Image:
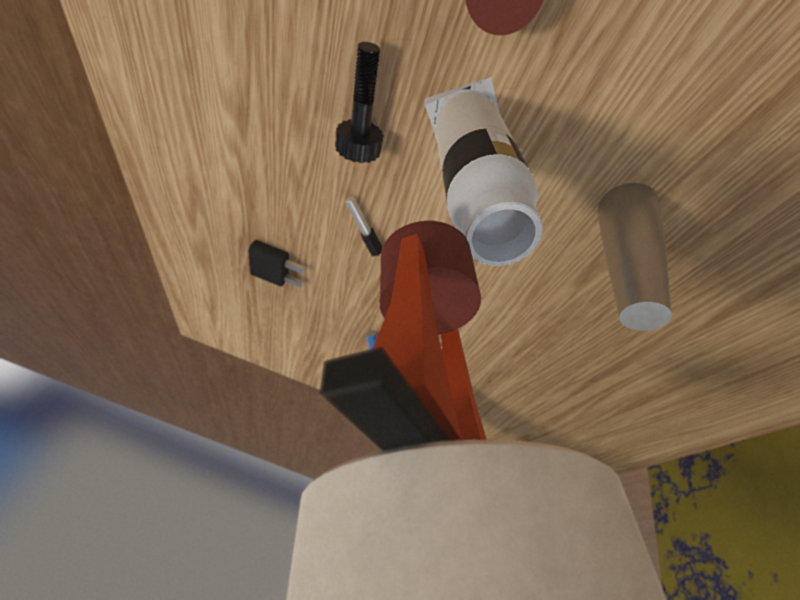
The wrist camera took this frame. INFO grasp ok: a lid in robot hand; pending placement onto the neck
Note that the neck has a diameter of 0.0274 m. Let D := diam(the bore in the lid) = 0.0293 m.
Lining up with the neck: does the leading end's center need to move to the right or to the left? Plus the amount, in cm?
2.9 cm right
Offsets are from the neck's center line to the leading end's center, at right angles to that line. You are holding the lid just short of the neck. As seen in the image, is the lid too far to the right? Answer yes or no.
No
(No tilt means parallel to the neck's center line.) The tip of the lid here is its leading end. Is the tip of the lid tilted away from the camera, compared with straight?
No
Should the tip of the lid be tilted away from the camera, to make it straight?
Yes
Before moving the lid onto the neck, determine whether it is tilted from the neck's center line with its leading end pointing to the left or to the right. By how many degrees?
0°
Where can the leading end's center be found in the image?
(425, 257)
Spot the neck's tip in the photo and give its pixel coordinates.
(503, 237)
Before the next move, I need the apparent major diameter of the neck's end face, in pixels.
77
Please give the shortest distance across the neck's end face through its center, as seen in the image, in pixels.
59
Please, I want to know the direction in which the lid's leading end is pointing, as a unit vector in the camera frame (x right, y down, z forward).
[-0.02, -0.73, 0.68]
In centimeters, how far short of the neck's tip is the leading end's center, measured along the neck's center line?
0.2 cm
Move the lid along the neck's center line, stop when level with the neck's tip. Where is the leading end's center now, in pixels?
(425, 253)
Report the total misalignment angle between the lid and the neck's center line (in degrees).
4
